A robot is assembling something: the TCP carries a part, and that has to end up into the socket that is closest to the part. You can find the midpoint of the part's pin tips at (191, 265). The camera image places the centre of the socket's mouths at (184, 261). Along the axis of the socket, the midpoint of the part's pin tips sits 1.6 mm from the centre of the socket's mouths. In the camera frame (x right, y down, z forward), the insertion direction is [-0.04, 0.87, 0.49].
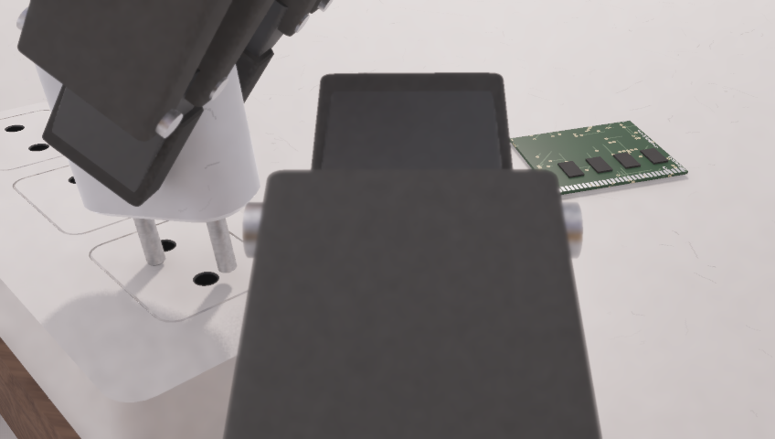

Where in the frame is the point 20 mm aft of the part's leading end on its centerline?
(171, 190)
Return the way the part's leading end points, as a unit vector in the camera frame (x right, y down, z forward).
[0.10, 0.86, 0.51]
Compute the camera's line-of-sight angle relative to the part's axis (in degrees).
59 deg
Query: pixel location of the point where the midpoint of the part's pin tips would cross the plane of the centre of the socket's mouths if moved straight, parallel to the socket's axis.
(192, 271)
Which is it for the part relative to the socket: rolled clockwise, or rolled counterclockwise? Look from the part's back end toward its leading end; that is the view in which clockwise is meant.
Counterclockwise
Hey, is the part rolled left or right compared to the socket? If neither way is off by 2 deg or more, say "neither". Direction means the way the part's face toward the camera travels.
Right
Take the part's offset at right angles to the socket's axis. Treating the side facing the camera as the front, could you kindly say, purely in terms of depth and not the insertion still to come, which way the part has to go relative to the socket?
Toward the back
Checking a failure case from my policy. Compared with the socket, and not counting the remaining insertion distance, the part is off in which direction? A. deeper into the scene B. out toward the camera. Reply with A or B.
B
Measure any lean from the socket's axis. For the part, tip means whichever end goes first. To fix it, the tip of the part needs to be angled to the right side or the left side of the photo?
It needs to be angled to the left side.
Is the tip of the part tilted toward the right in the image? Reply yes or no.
yes
